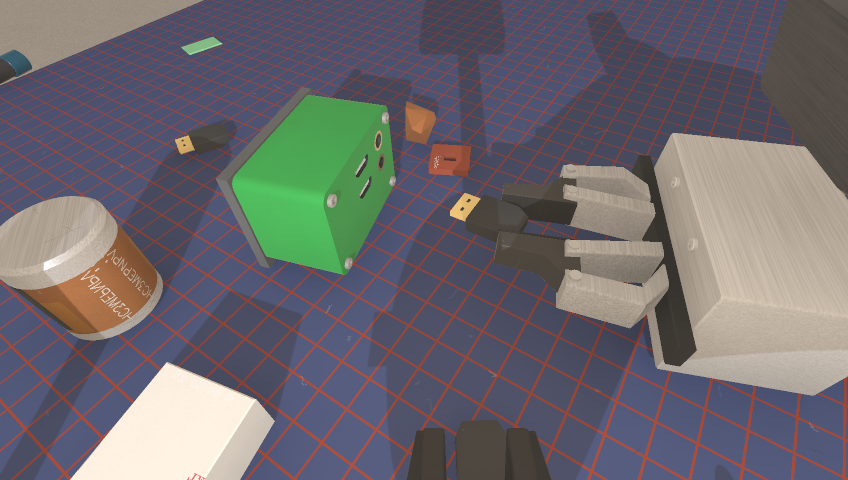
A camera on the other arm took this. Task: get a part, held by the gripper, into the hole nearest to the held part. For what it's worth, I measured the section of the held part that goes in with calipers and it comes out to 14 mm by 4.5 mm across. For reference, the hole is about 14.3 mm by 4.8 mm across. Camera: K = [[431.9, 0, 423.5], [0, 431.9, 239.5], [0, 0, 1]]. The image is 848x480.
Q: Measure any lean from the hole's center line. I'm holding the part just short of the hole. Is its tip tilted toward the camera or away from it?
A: Away from the camera.

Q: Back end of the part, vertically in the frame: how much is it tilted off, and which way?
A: 9°, down

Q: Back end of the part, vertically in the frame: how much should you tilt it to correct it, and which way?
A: 9°, up

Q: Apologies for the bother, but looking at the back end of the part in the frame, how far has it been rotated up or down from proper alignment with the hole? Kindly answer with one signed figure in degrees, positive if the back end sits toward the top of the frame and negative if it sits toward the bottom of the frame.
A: -9°
